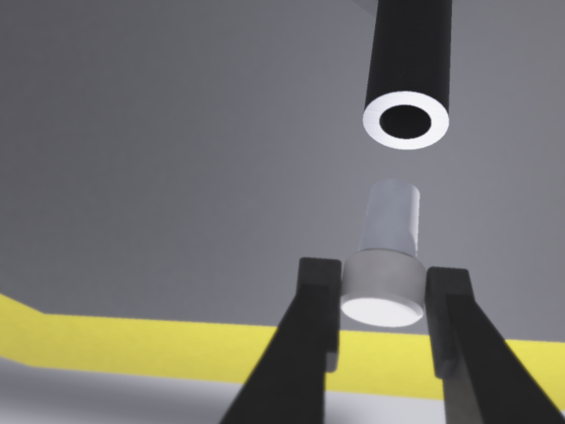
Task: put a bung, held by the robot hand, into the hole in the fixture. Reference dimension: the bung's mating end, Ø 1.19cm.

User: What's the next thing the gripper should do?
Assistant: Tilt the bung's rear end 2 deg to the right, pivoting on its tip. Move the bung 1.0 mm to the right and 2.3 mm toward the viewer. Then push it straight in.
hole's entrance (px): [405, 122]
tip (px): [395, 193]
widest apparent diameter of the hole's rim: 53 px
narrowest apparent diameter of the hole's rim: 35 px
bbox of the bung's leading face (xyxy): [371, 178, 419, 206]
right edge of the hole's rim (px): [432, 124]
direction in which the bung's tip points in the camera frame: [0.15, -0.87, 0.47]
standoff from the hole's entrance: 18.1 mm
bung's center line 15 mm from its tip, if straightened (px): [389, 254]
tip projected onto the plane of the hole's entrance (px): [400, 128]
